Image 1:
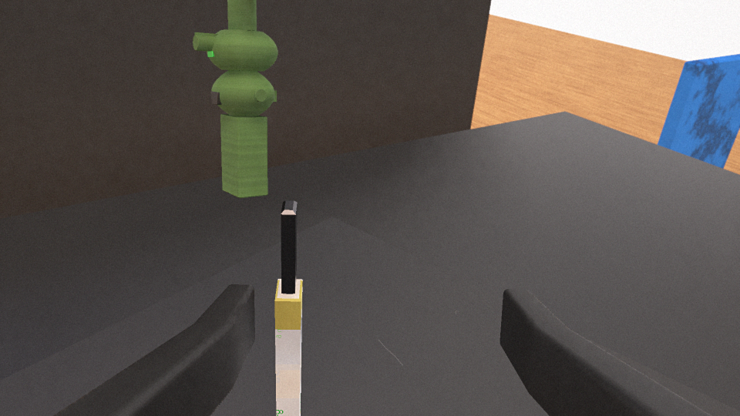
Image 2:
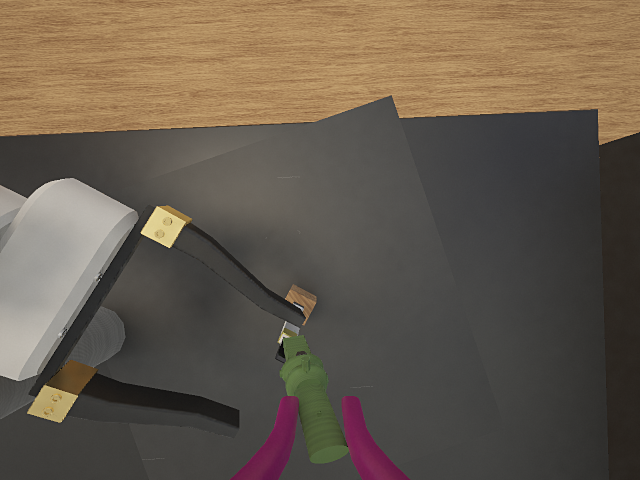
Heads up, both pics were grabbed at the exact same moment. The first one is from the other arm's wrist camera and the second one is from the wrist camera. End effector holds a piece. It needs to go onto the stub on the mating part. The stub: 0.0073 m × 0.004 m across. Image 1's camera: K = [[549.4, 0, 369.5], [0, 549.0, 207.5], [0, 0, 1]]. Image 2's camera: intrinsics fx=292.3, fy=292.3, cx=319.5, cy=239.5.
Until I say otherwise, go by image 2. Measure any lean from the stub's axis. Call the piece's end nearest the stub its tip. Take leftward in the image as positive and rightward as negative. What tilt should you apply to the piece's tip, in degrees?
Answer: -14.5°
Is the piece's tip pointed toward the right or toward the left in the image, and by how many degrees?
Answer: Toward the left, 14.5°
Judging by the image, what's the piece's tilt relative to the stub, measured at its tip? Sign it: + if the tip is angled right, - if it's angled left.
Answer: -14.5°
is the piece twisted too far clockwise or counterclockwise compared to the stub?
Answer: counterclockwise
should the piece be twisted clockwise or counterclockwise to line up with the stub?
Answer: clockwise
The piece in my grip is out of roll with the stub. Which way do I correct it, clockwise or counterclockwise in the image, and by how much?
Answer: Clockwise, by 32.0°.
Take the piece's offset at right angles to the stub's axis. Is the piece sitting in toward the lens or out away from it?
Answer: in
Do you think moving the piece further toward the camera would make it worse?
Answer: Yes
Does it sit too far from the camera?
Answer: No.
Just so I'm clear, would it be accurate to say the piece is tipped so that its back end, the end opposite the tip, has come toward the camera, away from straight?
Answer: No
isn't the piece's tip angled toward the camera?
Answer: yes
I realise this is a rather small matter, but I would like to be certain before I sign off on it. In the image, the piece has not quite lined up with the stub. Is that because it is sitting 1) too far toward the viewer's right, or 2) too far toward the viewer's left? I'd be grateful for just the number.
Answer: 1
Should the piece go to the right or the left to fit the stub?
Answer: It should go to the left.
